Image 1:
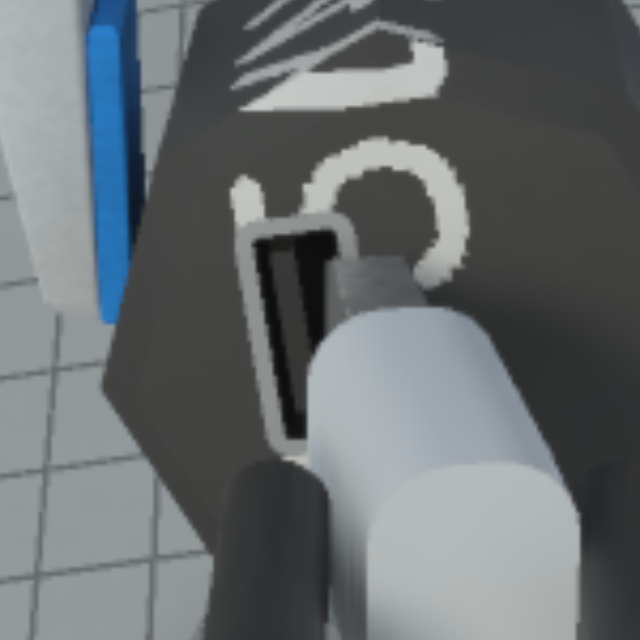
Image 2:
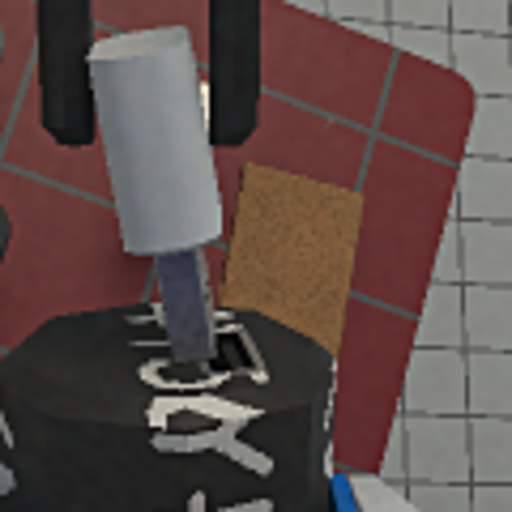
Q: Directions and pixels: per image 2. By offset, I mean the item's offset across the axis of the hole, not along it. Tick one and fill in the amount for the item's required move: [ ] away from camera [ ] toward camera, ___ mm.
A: Toward camera, 1.1 mm
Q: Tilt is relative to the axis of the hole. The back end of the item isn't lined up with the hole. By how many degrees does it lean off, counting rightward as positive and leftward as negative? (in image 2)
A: -10°
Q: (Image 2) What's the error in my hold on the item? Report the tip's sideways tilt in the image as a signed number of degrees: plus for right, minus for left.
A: 10°
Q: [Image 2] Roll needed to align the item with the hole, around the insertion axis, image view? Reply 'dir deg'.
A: ccw 8
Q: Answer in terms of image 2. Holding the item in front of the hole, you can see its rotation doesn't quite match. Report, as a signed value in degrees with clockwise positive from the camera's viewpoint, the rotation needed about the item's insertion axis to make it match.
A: -8 degrees
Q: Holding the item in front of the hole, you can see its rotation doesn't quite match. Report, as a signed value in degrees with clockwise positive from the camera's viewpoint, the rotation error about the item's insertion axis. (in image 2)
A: +8 degrees
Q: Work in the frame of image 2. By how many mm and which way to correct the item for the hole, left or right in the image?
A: 3.1 mm right
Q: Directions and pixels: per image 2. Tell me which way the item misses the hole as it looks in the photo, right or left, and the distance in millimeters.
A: Left, 3.1 millimeters
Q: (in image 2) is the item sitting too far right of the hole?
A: no
